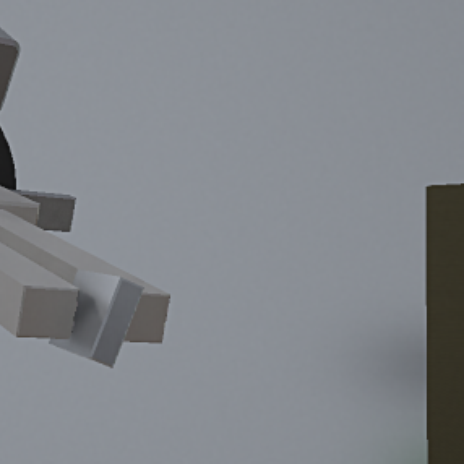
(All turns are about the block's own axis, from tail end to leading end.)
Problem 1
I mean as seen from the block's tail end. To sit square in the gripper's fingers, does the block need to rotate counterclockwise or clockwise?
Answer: Clockwise

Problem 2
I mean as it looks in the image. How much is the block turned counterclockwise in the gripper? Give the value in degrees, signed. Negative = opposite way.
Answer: -18

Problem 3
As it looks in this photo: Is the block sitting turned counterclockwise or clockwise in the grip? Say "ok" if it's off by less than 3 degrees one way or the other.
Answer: Clockwise
